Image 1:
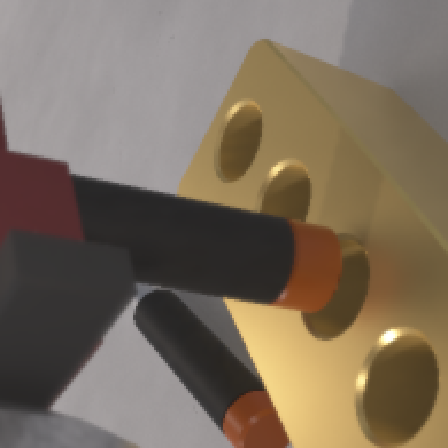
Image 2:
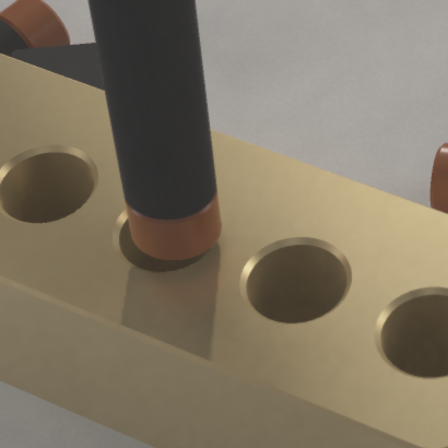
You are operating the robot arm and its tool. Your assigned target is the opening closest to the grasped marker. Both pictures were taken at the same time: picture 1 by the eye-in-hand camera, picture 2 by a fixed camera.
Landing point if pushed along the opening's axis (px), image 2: [179, 239]
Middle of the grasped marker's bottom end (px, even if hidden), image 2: [176, 232]
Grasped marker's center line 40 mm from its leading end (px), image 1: [118, 231]

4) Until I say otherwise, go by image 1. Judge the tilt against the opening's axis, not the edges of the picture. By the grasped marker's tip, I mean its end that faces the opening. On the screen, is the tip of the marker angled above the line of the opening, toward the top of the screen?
Yes
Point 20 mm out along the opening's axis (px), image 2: [141, 150]
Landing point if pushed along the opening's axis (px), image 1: [329, 272]
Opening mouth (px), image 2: [167, 230]
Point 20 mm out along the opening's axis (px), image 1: [245, 262]
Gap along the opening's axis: 2 mm
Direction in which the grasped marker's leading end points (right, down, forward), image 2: [-0.06, 0.61, 0.79]

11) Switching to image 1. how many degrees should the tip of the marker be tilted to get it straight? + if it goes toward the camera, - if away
-5°

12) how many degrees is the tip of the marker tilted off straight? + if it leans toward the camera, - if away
+5°
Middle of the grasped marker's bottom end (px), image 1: [321, 270]

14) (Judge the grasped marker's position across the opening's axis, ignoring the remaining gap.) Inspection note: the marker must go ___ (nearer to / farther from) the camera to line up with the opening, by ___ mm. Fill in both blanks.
Nearer to, 2 mm

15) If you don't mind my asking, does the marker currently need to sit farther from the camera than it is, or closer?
closer
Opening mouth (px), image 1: [333, 286]
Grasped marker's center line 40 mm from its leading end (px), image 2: [149, 46]

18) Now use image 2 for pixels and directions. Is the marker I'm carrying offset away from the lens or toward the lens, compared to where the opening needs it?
It's offset toward the lens.
